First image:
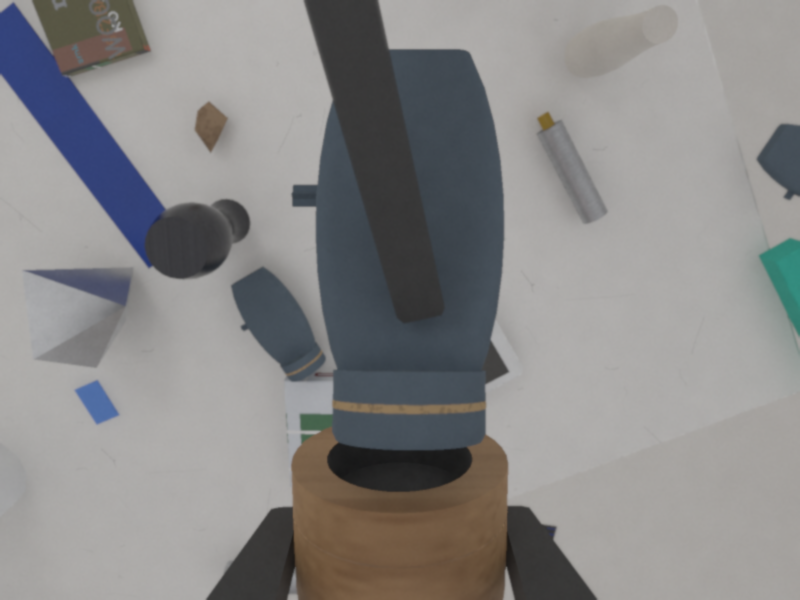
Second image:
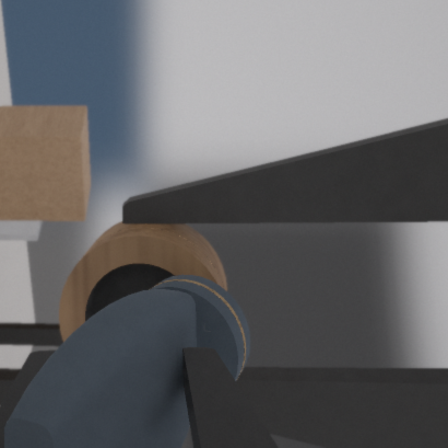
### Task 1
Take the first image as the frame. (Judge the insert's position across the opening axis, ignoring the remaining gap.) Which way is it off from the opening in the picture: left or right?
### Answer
Right
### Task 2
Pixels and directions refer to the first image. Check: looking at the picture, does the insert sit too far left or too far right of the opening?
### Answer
Too far right
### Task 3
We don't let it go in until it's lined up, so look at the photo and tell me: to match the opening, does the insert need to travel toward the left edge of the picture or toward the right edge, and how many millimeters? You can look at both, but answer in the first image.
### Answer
Toward the left edge, 2 mm
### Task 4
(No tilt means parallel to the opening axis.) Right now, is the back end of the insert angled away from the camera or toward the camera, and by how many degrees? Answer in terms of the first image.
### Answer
Away from the camera, 16 degrees
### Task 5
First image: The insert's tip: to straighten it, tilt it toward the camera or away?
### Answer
Away, by 16°.
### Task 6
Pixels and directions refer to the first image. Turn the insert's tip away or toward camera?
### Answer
away
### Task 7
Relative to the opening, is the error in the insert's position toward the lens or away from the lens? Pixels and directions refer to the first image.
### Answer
Toward the lens
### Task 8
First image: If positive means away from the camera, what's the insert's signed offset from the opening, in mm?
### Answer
-12 mm
